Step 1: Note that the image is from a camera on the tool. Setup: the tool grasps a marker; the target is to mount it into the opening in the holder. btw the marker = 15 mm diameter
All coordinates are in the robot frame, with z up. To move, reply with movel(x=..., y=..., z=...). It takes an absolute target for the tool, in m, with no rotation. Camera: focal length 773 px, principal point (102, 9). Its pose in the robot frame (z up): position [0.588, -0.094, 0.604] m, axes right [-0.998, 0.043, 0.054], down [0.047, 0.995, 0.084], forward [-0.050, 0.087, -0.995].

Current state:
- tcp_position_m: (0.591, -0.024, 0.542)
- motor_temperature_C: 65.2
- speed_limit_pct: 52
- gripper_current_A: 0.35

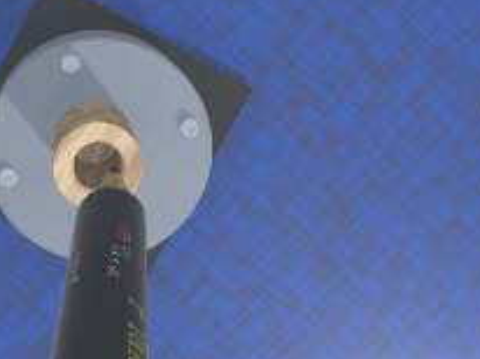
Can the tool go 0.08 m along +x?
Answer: movel(x=0.671, y=-0.024, z=0.542)
